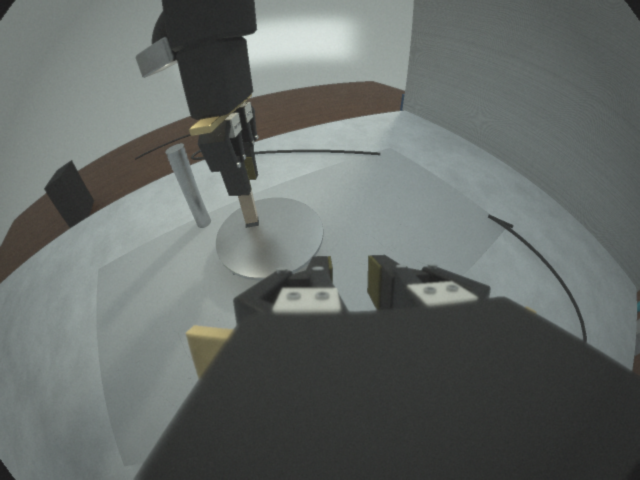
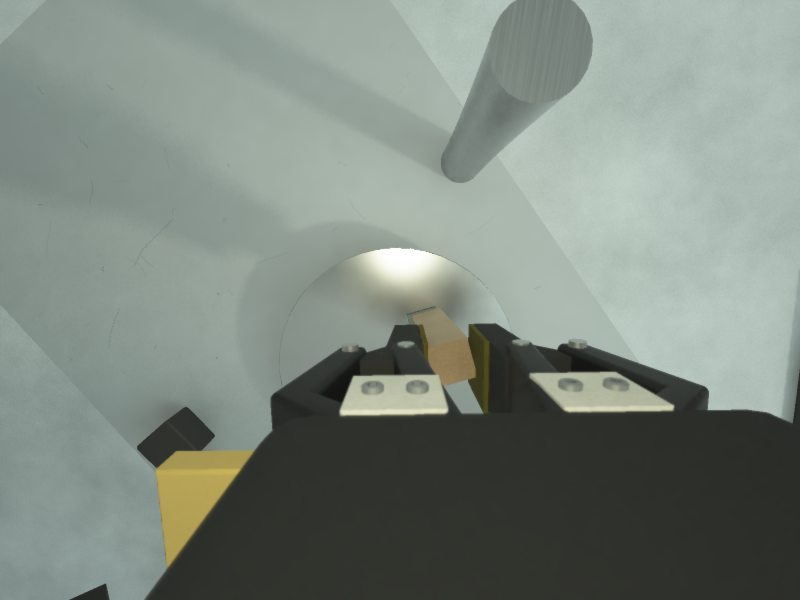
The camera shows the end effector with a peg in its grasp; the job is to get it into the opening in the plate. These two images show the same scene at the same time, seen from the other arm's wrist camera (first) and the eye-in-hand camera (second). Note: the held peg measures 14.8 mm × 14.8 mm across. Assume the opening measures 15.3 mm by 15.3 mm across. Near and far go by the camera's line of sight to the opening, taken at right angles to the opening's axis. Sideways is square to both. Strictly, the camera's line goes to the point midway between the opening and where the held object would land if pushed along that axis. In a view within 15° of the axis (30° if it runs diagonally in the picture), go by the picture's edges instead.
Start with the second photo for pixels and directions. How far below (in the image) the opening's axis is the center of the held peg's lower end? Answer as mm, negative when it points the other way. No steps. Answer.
-0.6

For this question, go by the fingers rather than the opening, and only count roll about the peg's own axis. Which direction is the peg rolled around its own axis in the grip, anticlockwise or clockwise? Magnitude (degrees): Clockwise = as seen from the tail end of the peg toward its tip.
Anticlockwise, 15 degrees

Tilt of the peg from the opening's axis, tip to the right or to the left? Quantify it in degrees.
Left, 3 degrees

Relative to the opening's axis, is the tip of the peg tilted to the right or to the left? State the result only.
Left

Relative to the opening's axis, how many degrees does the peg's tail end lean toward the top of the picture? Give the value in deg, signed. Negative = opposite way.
1

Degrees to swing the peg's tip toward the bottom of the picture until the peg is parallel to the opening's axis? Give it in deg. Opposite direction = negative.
-1
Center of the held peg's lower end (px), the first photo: (251, 218)
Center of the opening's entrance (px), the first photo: (252, 222)
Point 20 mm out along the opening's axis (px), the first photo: (248, 209)
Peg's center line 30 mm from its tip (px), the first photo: (246, 198)
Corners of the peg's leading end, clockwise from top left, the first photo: (245, 216), (257, 214), (257, 221), (245, 223)
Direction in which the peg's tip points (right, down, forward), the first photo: [0.02, 0.71, 0.71]
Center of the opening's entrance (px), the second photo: (424, 325)
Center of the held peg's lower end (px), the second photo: (429, 325)
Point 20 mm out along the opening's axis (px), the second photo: (427, 334)
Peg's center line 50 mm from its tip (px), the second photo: (445, 352)
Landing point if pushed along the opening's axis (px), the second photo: (429, 324)
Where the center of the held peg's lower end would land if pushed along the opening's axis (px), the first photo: (252, 220)

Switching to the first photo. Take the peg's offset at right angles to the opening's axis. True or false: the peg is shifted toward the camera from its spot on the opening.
False
